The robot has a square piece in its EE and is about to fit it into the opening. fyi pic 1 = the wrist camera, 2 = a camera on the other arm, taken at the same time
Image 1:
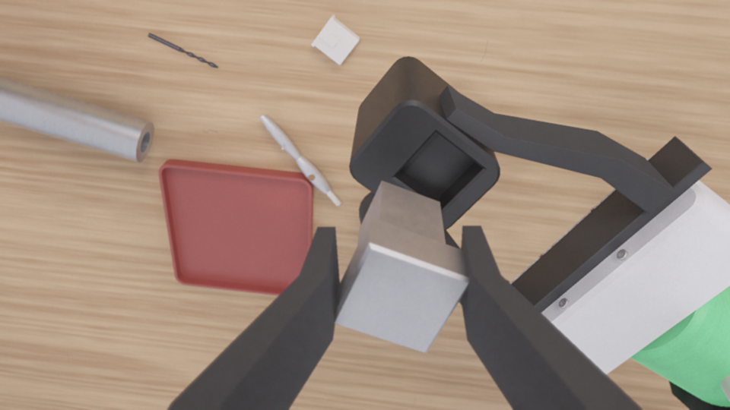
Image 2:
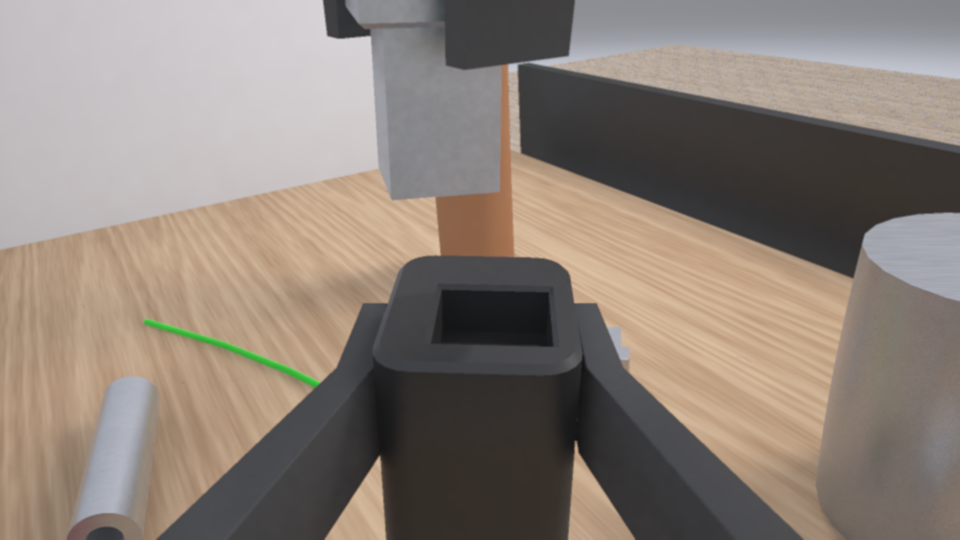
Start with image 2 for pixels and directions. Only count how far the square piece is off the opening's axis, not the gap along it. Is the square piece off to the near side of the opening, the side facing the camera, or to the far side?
far
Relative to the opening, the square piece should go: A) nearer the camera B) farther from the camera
A
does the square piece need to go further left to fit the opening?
no
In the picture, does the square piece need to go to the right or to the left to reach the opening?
It needs to go to the right.
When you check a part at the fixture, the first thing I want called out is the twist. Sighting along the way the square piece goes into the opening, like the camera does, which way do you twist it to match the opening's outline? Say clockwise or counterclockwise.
clockwise
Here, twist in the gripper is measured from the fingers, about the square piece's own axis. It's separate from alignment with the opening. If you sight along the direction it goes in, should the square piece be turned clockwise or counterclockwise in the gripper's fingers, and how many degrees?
Counterclockwise, 24 degrees
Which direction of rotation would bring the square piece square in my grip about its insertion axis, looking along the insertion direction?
Counterclockwise
